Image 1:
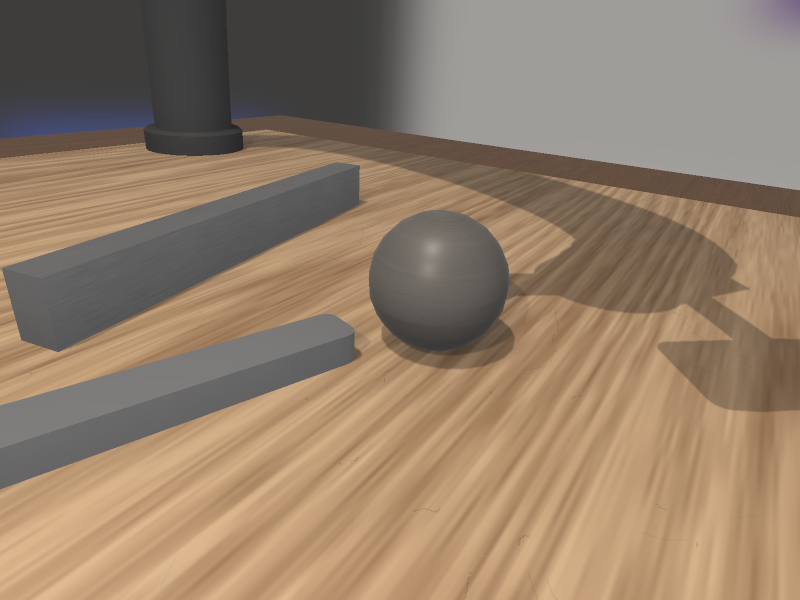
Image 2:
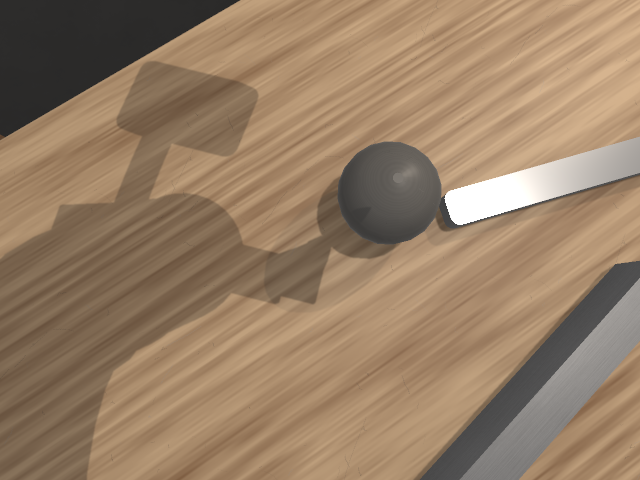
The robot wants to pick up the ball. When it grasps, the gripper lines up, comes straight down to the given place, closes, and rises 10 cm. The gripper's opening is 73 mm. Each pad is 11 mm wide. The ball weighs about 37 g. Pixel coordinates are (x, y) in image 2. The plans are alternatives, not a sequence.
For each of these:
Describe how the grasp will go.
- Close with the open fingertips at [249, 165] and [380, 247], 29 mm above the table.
A finger hits the ball on the way in.
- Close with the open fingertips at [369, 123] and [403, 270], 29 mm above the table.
It's held firmly, and lifts cleanly.
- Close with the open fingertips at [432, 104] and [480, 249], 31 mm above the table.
The fingers miss it, and close on air.
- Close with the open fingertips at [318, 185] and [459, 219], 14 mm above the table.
It's held firmly, and lifts cleanly.
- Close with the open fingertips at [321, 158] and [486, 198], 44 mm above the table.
It slips out of the fingers as they lift.
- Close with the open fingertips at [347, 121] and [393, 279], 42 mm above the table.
It slips out of the fingers as they lift.
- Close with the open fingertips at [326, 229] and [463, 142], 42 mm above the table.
It slips out of the fingers as they lift.
